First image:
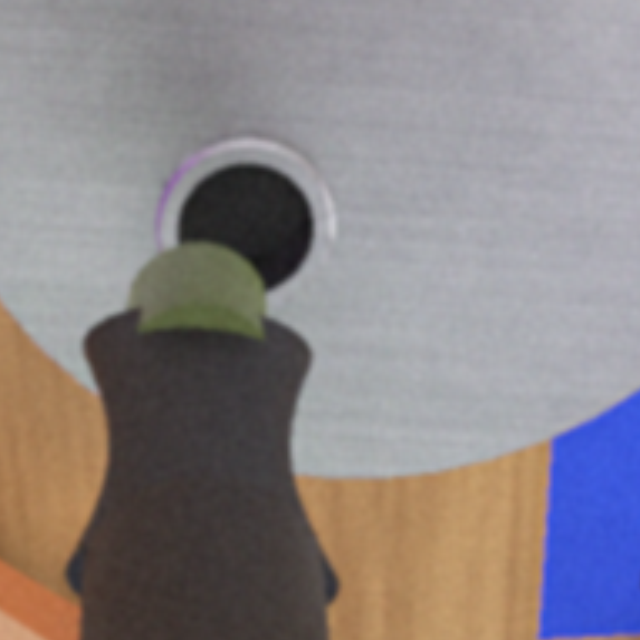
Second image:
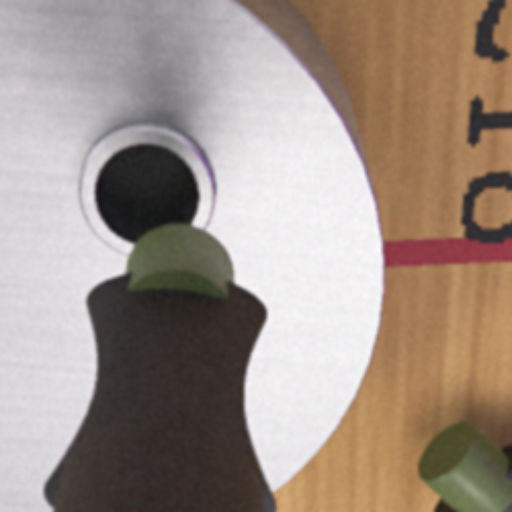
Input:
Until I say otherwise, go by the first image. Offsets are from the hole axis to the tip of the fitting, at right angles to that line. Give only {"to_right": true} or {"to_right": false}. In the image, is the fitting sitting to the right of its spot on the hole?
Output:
{"to_right": false}
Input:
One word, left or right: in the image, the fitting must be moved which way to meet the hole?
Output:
right
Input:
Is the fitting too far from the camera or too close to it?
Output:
Too close to the camera, by 1.4 mm.
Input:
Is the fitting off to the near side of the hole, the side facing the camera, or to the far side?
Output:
near
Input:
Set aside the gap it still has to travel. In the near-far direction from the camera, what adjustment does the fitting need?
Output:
Move it farther from the camera.
